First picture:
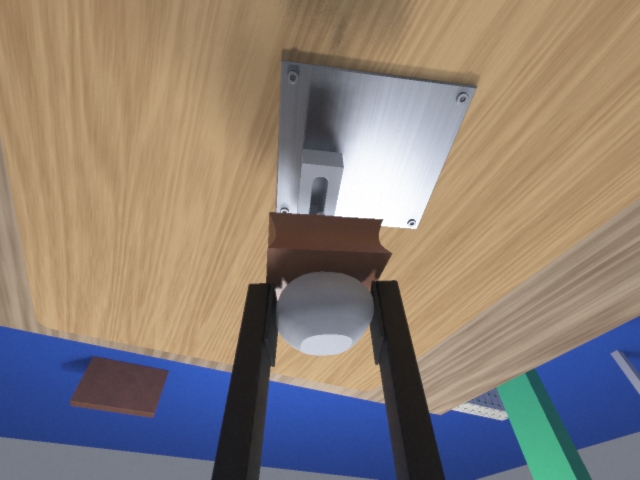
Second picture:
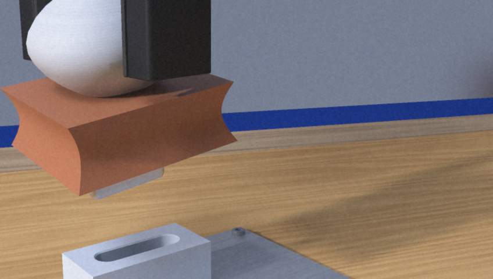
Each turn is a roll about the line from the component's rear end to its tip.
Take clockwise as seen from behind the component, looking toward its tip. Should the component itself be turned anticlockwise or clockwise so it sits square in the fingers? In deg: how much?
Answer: Anticlockwise, 10 degrees
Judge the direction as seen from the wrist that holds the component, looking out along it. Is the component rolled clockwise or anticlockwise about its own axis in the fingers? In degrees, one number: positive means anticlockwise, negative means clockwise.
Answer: -10
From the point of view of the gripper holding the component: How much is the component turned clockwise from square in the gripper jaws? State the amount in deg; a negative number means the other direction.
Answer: 10
